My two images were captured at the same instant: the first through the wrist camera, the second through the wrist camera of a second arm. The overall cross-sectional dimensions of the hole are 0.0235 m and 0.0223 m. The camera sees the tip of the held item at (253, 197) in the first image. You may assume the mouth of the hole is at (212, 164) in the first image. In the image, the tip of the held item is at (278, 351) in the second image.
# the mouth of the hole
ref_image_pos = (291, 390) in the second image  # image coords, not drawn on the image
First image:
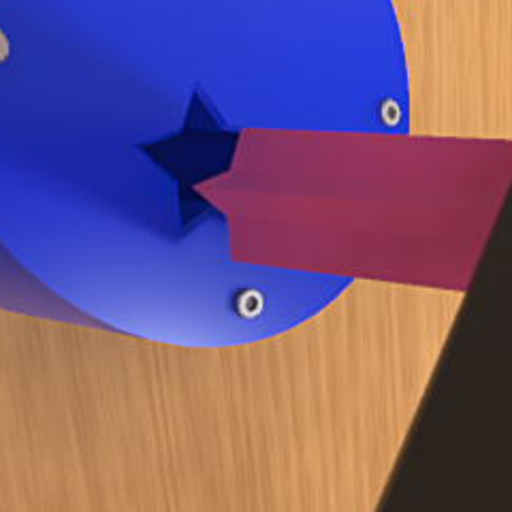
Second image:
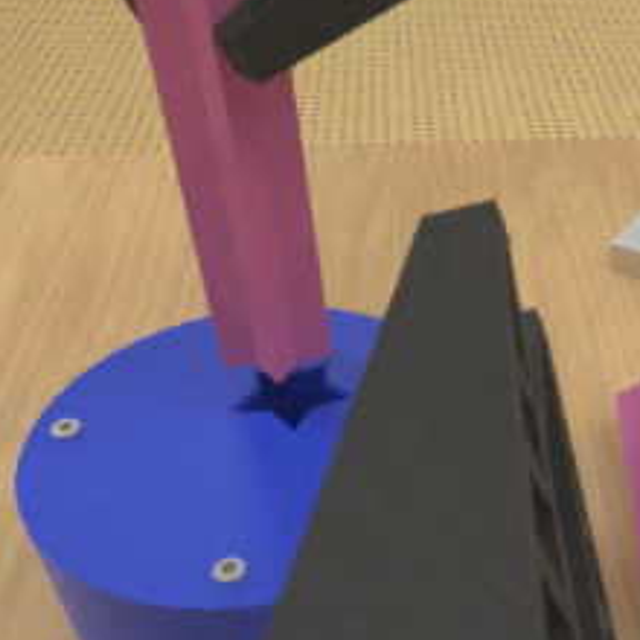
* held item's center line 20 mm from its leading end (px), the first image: (339, 205)
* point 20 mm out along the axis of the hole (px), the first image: (297, 170)
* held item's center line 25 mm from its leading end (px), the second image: (258, 248)
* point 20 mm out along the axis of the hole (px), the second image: (277, 312)
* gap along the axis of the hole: 6.6 mm
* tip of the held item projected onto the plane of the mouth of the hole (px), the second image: (282, 375)
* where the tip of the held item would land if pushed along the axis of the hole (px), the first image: (226, 195)
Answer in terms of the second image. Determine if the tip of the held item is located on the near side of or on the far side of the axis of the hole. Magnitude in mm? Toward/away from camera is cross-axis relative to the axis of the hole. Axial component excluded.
5.8 mm to the far side
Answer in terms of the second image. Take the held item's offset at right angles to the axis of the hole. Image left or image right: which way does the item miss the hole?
Image left
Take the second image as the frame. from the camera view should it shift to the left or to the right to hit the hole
to the right
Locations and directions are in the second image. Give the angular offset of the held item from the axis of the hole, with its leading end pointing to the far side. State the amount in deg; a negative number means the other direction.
0
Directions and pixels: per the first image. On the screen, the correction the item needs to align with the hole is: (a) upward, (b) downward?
(a) upward
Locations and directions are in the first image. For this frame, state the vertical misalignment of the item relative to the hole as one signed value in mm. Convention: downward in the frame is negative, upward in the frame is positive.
-5.2 mm
